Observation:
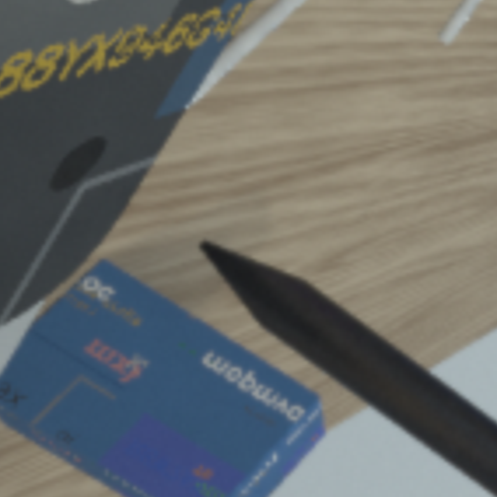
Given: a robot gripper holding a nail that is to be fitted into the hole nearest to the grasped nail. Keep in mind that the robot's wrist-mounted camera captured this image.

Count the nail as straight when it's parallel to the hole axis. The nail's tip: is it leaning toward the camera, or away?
toward
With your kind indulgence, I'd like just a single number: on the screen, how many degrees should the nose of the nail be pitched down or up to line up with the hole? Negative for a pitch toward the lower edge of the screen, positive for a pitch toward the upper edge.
-3°
